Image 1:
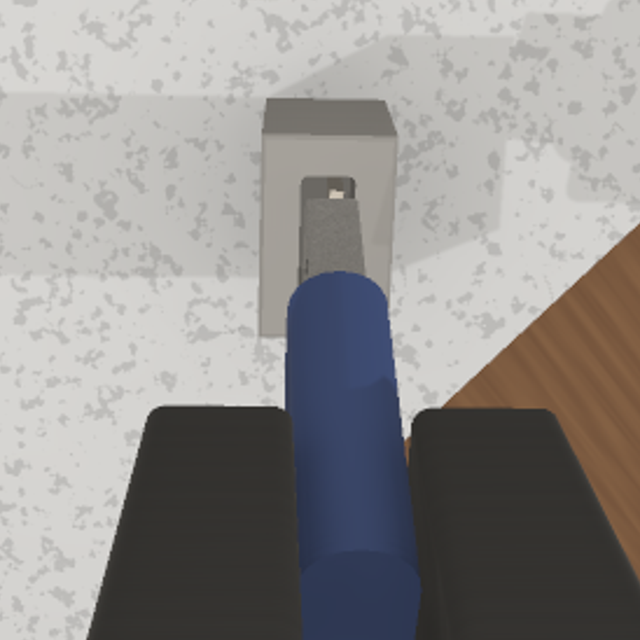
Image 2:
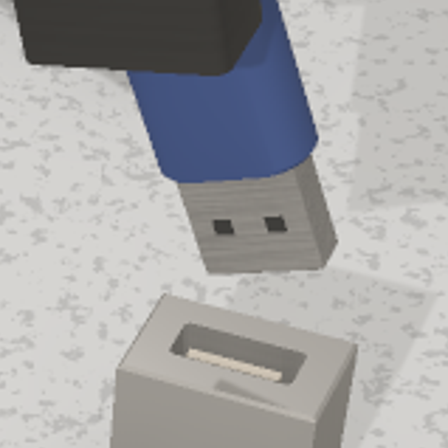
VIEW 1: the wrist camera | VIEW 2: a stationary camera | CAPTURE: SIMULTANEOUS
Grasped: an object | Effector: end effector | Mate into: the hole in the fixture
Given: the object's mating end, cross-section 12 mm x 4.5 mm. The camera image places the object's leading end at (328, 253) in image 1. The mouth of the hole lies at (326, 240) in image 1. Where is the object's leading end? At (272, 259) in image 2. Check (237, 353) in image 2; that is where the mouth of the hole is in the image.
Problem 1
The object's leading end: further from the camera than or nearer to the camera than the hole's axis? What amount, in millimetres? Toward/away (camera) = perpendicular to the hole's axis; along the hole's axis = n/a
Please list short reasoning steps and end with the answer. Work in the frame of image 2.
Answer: Image 2: tip at (272, 259), hole at (237, 353)
Image 1: tip at (328, 253), hole at (326, 240)
Let g be the gap along the axis, d the offset away from image 2's camera, and s the offset to the right in image 2
s ≈ 2.1 mm
In image 2 it looks 9.3 mm out along the axis: 0.77 g + 0.64 d = 9.3
In image 1 it looks 0.1 mm across the axis (right is positive): -0.99 d - 0.15 s = 0.1
Solving: g = 12.4 mm, d = -0.4 mm
=> nearer, 0.4 mm
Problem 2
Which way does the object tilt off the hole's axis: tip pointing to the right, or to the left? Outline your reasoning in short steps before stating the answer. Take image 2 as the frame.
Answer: Tip at (272, 259)
20 mm back along its center line: (216, 86)
If it were straight, that would be at (296, 87)
The difference has a component of 79.6 px to the left
At about 11.21 px/mm, that's 79.6 / 11.21 = 7.1 mm
Its rear end leans asin(7.1 / 20) = 21° that way, so its tip points to the right
=> right
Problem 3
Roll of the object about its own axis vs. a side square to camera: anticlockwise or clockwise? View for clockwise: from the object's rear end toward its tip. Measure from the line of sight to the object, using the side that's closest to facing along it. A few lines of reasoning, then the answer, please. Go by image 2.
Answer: Across its tip, its midline runs from (214, 262) to (332, 256)
Square to the camera, that would run from (211, 280) to (334, 239)
So it's rolled about 29° clockwise
=> clockwise
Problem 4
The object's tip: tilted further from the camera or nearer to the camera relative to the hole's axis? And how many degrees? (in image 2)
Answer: nearer, 4°
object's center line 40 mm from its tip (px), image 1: (354, 617)
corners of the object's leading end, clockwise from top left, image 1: (305, 197), (358, 197), (350, 306), (301, 306)
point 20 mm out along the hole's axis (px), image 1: (330, 302)
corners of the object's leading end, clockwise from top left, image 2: (222, 249), (339, 242), (324, 271), (206, 276)
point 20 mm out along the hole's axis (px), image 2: (258, 193)
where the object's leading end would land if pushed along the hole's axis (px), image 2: (259, 358)
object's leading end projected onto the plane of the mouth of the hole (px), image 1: (326, 218)
